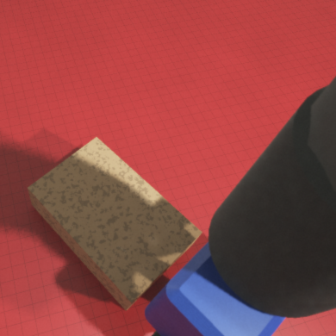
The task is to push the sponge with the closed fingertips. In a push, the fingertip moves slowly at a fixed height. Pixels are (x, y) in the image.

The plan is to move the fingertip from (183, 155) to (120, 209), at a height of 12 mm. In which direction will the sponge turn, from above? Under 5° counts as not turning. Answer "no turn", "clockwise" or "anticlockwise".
no turn
